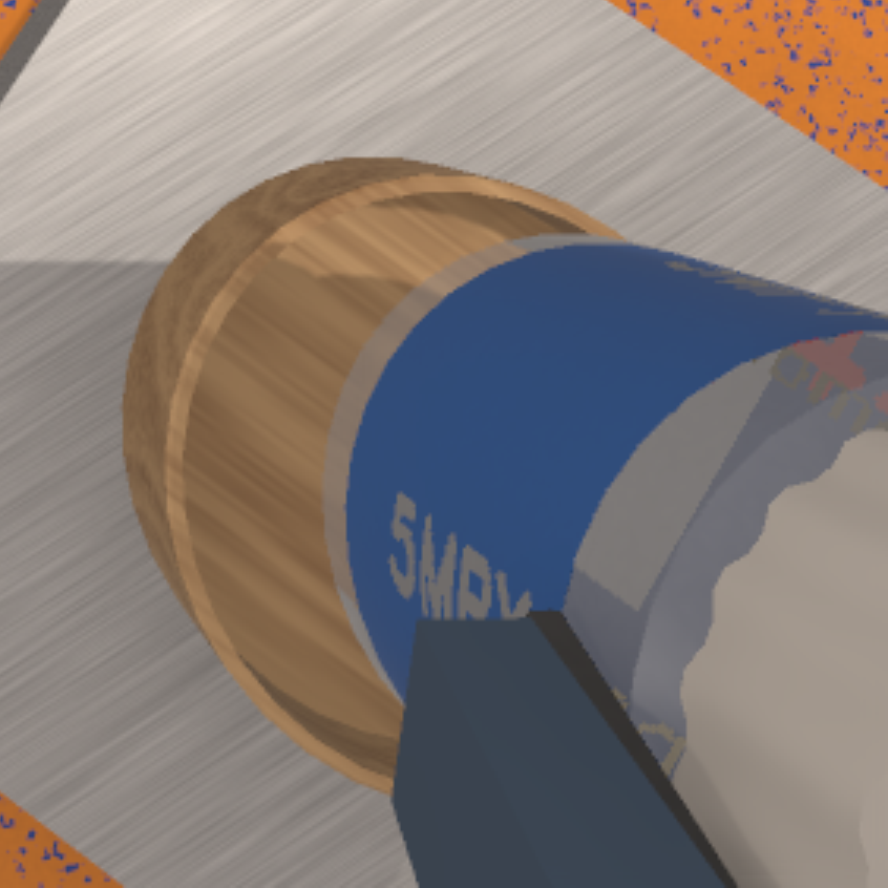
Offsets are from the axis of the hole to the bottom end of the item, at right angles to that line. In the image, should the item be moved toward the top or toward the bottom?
Bottom
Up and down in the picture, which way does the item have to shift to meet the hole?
Down
